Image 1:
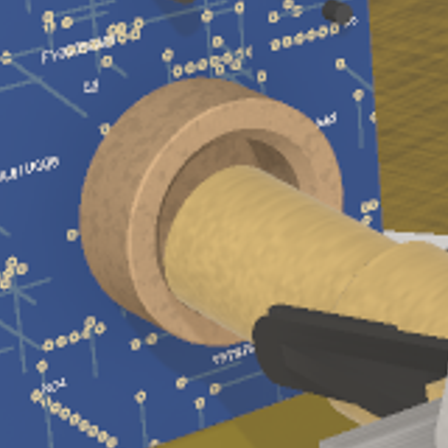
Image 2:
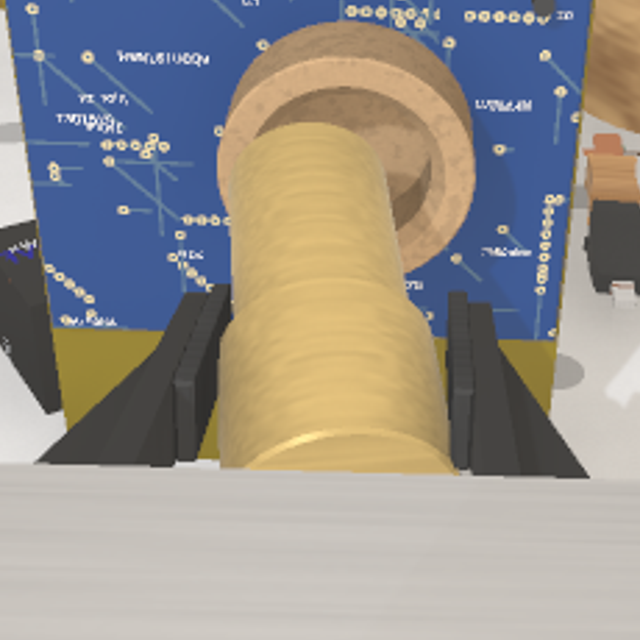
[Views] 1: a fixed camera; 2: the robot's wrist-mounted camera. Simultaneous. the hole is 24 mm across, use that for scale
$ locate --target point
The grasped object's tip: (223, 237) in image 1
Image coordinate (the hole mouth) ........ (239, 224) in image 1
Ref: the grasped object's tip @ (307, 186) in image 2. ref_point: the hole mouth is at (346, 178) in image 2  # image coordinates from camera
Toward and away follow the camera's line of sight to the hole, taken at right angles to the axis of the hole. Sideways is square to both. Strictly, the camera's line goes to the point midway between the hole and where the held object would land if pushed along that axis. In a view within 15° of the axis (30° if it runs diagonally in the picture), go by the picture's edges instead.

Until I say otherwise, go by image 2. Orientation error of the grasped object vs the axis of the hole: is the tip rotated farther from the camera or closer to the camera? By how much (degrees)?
8 degrees closer

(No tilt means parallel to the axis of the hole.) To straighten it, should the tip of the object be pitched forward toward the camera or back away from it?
The tip should be pitched back away from the camera.

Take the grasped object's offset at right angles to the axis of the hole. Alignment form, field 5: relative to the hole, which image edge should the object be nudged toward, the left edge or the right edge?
Right edge

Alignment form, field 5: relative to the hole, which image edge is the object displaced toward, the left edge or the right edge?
Left edge
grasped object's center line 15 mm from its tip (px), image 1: (297, 278)
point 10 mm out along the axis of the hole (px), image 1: (279, 243)
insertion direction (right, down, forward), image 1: [-0.64, -0.28, 0.72]
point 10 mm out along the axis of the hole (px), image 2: (342, 213)
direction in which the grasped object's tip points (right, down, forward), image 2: [-0.15, -0.66, 0.73]
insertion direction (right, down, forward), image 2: [-0.02, -0.54, 0.84]
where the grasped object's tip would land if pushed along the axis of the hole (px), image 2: (309, 173)
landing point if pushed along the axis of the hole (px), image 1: (208, 230)

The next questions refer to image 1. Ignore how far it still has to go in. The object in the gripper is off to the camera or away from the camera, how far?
To the camera, 4 mm.

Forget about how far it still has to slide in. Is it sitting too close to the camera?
Yes
